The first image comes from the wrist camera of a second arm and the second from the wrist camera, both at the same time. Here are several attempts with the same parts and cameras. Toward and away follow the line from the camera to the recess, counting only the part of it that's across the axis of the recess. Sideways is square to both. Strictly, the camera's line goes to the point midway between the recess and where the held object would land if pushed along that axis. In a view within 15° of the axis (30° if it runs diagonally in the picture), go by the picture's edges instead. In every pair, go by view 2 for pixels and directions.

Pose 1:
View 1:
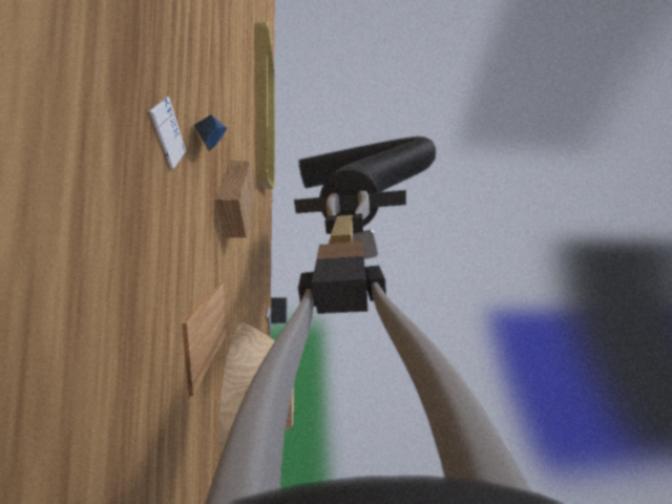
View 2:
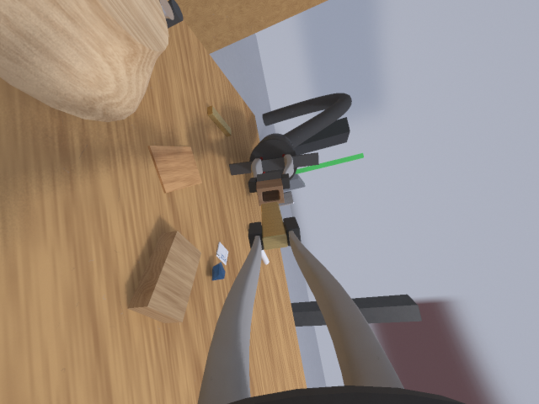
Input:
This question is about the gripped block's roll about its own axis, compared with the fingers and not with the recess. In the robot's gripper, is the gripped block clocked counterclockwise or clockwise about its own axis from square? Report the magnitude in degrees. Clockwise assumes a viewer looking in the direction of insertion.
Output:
0 deg
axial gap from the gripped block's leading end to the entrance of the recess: 25.5 mm

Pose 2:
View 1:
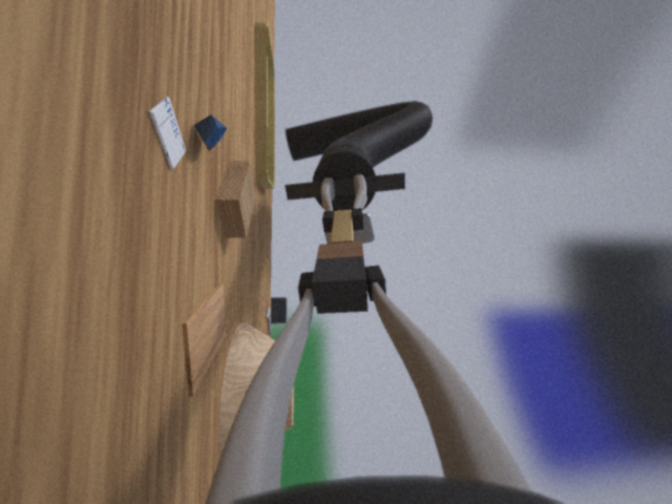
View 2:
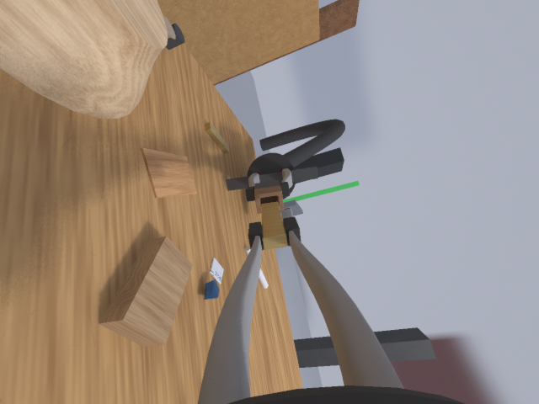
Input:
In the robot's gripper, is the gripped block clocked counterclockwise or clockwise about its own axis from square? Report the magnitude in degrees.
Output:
0 deg
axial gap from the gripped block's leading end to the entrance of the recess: 12.0 mm

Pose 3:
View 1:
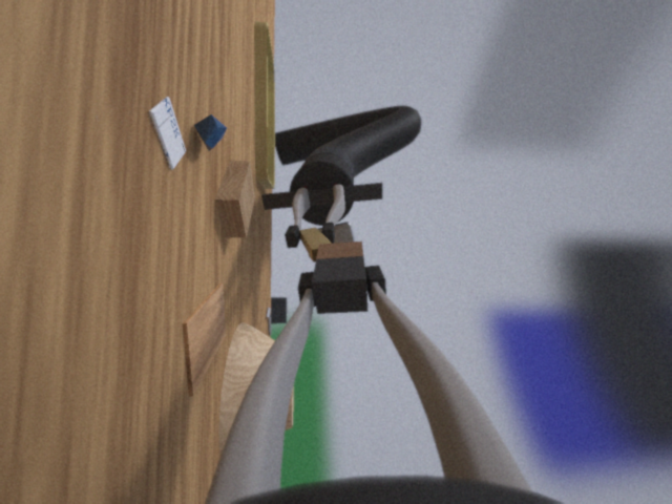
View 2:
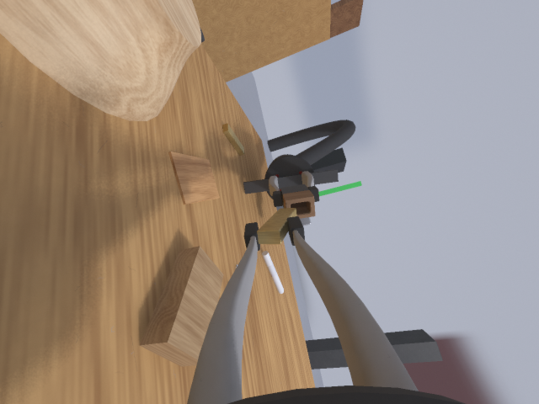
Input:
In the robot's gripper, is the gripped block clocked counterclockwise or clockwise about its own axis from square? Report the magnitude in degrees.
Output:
clockwise, 2 deg
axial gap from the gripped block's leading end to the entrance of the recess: 3.7 mm

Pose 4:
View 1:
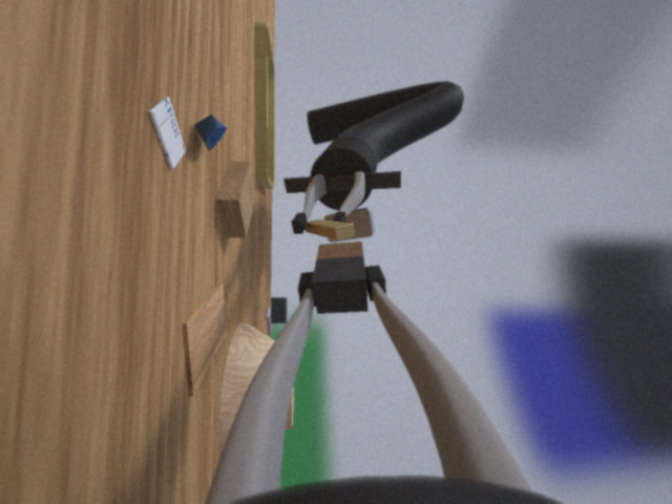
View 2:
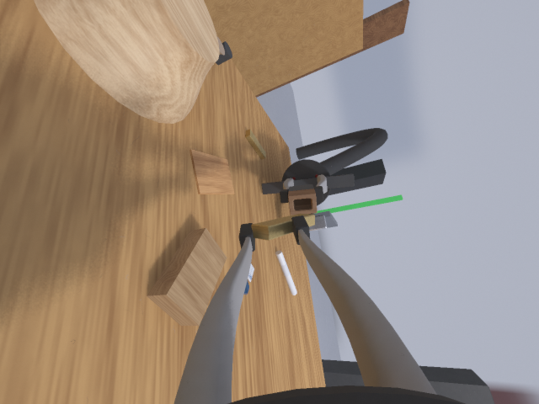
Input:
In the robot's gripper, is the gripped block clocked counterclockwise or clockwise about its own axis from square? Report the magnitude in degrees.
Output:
clockwise, 8 deg
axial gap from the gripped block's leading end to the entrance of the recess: 24.4 mm

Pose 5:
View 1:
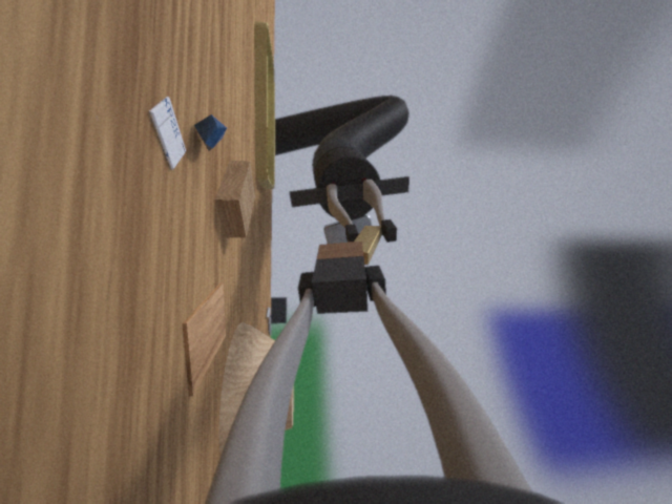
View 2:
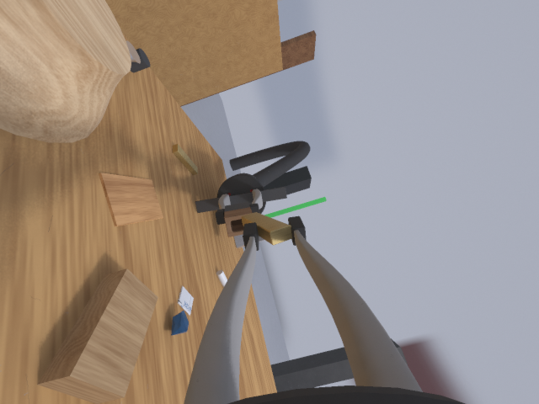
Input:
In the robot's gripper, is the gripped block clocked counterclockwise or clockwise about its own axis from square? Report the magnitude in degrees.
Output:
counterclockwise, 2 deg
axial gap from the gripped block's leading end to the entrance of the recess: 10.0 mm

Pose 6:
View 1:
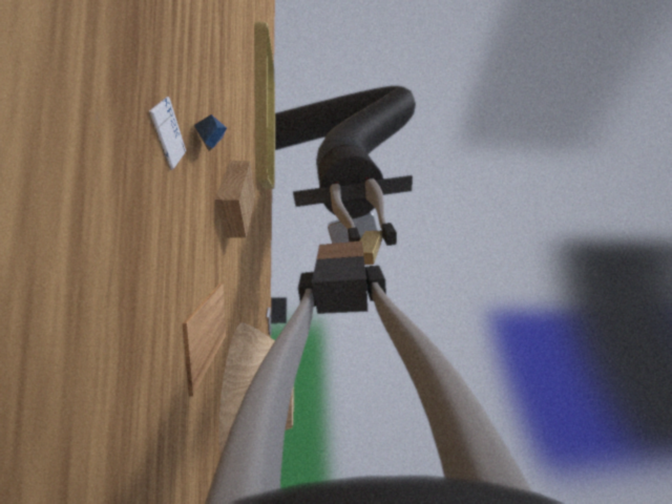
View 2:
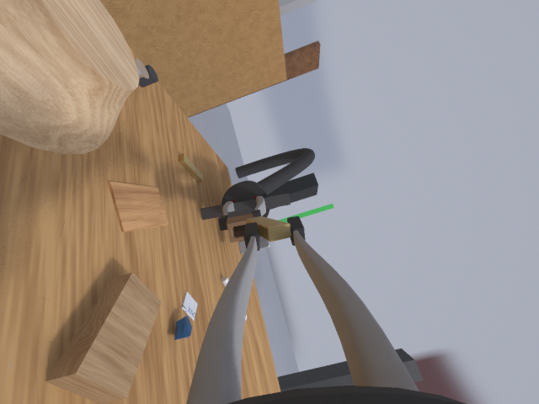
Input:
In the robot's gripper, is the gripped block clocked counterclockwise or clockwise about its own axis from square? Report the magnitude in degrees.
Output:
0 deg
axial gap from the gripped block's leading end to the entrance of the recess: 12.6 mm
